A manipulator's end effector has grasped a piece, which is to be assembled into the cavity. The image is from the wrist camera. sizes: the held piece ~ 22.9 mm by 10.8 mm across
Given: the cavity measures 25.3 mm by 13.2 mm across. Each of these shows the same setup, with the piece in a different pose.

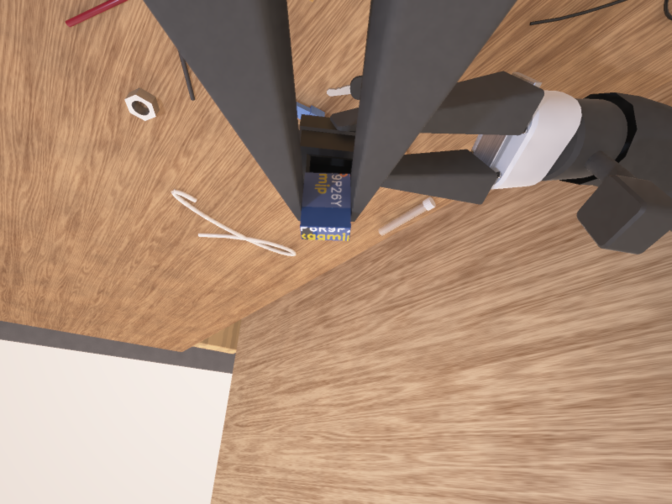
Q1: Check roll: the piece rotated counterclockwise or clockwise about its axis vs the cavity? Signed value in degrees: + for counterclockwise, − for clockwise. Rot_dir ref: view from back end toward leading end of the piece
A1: +5.5
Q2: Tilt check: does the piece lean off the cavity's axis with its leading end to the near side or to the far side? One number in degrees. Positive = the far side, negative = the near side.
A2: -14.0
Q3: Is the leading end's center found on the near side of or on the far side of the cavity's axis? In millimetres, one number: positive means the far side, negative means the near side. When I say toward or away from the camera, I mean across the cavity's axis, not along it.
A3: -0.4
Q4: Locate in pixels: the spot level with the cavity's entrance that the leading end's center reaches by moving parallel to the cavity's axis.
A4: (327, 170)

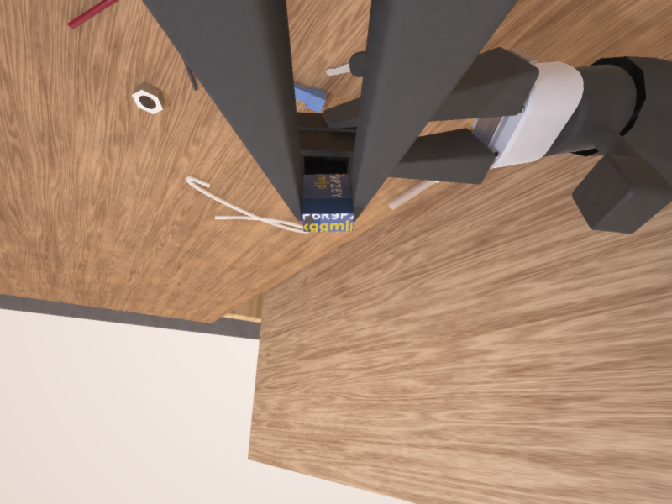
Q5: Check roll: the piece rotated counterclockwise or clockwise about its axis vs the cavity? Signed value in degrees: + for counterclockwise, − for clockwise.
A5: +1.1
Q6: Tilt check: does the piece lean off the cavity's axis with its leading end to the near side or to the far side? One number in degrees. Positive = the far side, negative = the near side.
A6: +7.1
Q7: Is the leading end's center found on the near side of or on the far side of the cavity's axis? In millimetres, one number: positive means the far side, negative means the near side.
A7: -3.4
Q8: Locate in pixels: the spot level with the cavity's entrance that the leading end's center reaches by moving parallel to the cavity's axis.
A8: (326, 164)

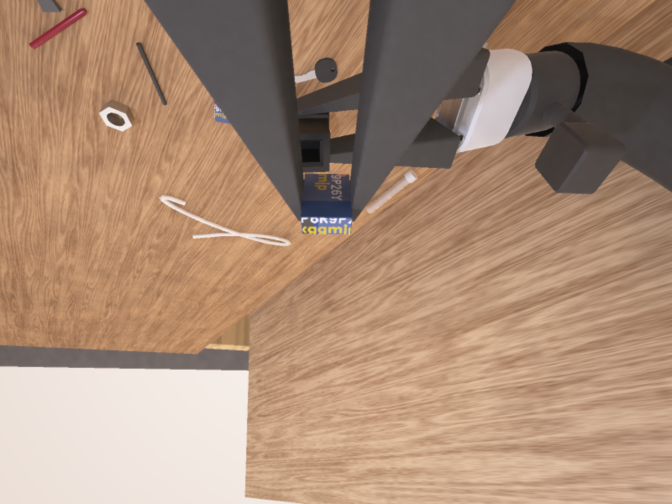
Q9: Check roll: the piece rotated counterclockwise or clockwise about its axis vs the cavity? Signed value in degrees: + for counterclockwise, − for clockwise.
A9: +0.1
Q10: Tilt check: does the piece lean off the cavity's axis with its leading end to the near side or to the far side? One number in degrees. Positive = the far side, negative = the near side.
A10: -1.0
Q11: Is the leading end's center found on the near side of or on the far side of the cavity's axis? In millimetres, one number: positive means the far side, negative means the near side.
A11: +2.2
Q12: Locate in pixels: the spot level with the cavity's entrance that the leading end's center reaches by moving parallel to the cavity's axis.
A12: (322, 155)

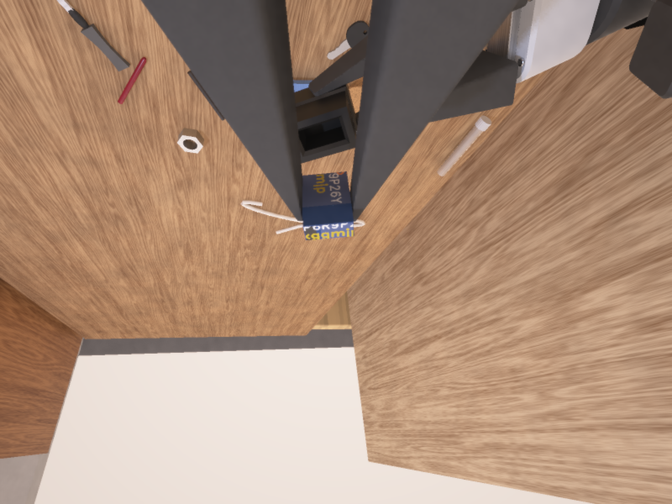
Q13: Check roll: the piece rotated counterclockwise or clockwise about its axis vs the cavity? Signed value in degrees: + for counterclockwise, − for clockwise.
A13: -13.9
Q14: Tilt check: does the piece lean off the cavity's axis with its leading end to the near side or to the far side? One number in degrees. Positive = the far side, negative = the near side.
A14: -5.5
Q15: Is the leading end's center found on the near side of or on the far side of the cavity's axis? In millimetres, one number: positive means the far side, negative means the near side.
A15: +7.1
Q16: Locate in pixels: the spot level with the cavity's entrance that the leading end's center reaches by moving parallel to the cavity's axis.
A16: (325, 148)

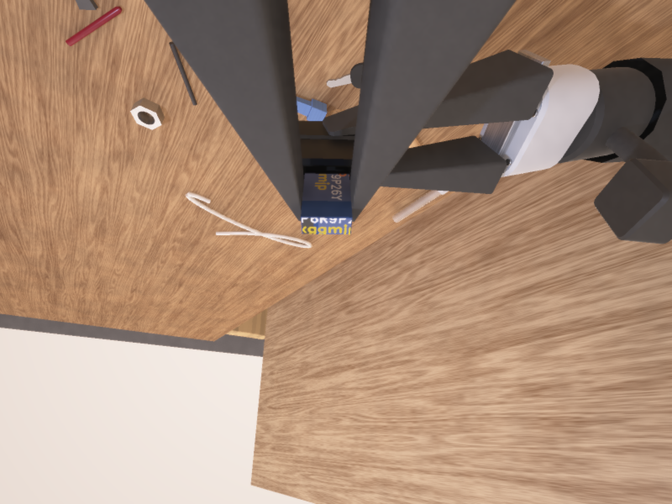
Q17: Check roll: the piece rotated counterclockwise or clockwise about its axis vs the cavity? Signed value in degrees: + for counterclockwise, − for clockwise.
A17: 0.0
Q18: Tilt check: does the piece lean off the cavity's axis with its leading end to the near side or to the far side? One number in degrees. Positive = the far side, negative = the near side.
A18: 0.0
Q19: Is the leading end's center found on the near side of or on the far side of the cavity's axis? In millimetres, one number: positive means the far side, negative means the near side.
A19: 0.0
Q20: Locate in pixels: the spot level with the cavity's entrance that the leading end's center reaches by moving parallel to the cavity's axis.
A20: (327, 179)

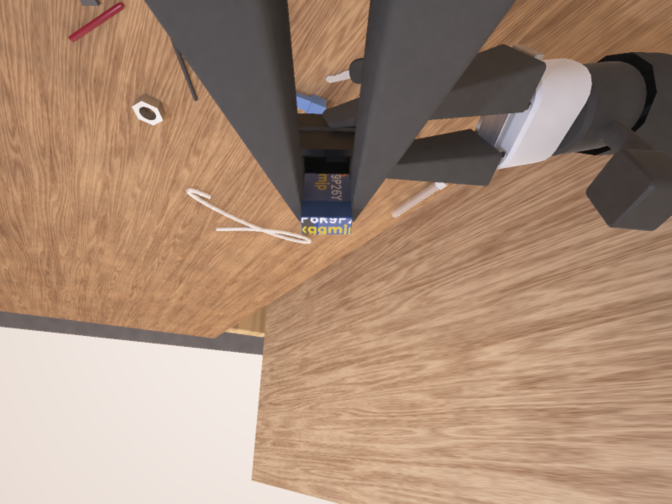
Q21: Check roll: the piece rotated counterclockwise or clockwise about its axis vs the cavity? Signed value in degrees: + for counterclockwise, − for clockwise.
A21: 0.0
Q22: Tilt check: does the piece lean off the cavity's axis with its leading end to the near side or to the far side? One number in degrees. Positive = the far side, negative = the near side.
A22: +0.3
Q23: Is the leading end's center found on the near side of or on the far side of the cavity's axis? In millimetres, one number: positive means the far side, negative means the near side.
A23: +0.4
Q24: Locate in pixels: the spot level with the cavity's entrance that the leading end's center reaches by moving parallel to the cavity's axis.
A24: (327, 170)

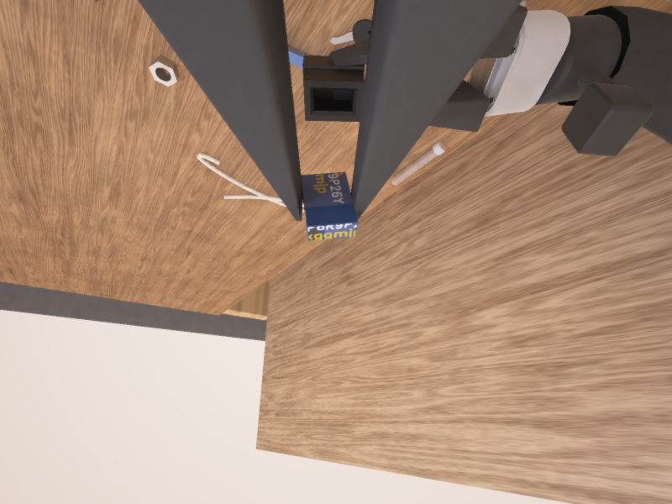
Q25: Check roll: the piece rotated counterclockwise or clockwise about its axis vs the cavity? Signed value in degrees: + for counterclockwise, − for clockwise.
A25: 0.0
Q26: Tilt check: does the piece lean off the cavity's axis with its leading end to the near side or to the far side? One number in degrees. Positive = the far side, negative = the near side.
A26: -6.0
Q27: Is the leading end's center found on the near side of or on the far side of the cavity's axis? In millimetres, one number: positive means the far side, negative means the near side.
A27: +11.0
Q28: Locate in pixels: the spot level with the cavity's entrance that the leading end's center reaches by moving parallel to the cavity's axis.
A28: (324, 119)

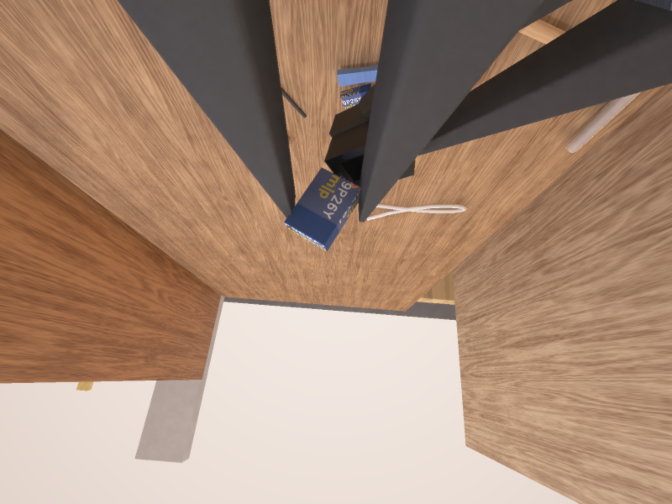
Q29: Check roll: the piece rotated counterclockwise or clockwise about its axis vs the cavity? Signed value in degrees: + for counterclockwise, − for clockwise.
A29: -33.8
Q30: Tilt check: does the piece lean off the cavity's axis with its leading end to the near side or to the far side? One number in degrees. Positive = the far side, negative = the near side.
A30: -20.0
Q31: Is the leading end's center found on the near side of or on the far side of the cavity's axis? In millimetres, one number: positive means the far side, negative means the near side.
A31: +8.0
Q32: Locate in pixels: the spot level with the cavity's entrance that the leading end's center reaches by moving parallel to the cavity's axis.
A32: (344, 174)
